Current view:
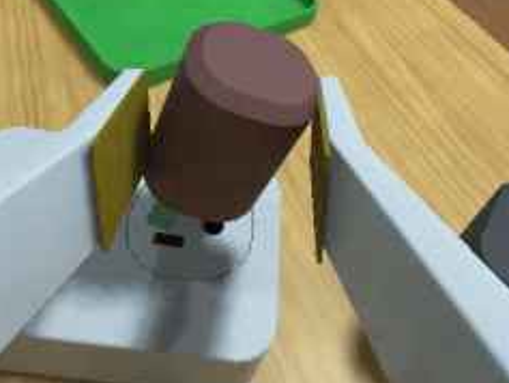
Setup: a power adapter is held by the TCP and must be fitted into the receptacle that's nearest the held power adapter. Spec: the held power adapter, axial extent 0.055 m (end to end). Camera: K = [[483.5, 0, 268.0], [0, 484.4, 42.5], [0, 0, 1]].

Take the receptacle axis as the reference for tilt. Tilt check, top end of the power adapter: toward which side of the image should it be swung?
Left
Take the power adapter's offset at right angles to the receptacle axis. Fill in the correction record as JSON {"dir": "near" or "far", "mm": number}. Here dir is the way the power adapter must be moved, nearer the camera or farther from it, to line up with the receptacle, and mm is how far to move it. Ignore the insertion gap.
{"dir": "far", "mm": 3}
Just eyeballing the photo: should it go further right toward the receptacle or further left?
It should go further right.
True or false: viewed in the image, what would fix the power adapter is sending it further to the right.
True
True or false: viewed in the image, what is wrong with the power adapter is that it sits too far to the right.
False
